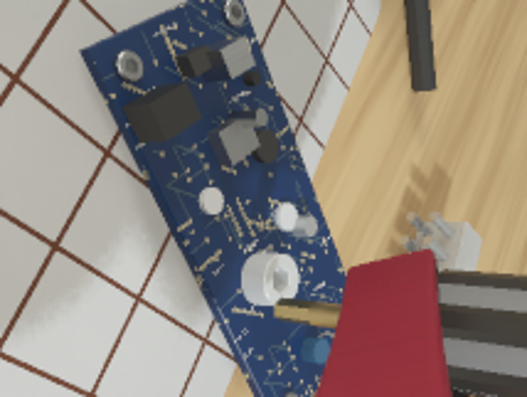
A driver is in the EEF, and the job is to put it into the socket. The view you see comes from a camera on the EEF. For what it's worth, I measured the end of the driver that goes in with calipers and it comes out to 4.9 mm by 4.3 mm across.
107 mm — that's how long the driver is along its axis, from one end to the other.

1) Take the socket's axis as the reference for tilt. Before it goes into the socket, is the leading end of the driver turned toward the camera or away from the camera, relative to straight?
away
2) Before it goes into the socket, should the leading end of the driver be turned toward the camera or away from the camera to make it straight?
toward
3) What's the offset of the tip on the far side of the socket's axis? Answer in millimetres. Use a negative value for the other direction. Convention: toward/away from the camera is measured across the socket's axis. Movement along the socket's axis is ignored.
-7
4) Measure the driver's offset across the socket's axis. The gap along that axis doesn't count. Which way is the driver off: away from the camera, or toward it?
toward
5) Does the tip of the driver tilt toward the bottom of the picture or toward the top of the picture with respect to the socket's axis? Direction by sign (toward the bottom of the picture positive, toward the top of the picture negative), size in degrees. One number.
-2
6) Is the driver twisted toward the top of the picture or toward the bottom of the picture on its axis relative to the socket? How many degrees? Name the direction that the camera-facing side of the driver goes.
Hard to tell from this view: somewhere between 9 degrees up and 31 degrees down. I'd look again from closer, or from another side.
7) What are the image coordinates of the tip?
[280, 308]
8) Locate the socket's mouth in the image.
[282, 280]
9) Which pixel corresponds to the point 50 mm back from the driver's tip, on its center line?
[492, 336]
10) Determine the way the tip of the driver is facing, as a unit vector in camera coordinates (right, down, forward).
[-0.83, -0.06, 0.55]
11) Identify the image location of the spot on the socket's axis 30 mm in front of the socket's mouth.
[395, 287]
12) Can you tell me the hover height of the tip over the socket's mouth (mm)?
6 mm
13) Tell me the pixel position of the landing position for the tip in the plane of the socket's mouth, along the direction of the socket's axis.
[258, 306]
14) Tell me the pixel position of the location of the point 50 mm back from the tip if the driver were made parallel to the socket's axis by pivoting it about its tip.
[498, 328]
